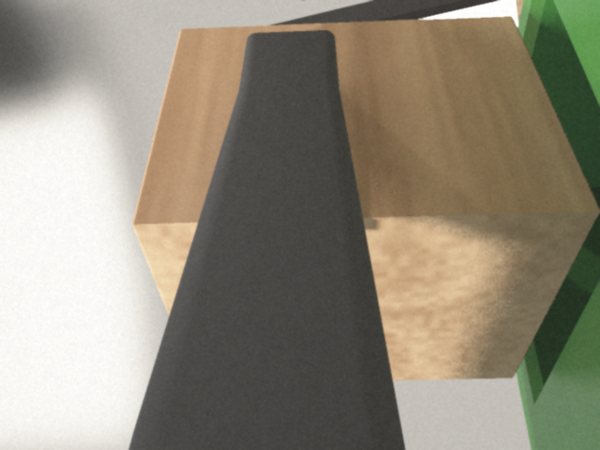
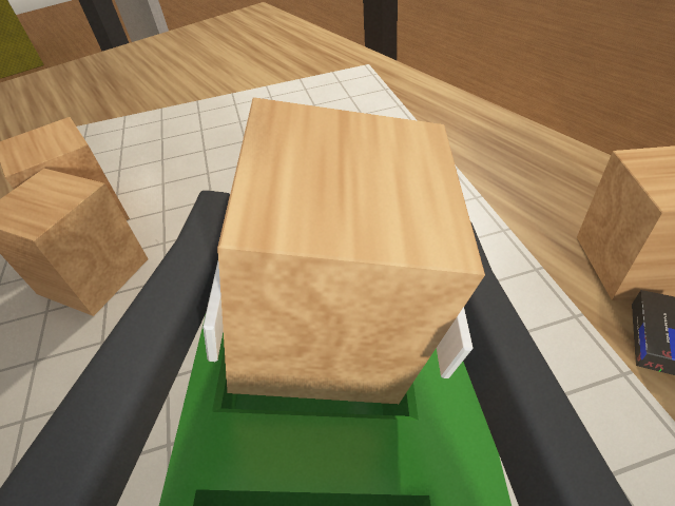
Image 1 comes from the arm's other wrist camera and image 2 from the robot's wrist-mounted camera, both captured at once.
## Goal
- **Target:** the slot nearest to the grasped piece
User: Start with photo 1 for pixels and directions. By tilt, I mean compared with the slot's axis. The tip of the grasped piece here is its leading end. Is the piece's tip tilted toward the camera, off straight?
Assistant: No.

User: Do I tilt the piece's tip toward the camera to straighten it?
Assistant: Yes.

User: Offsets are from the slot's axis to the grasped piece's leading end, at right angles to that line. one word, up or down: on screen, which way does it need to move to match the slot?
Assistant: up
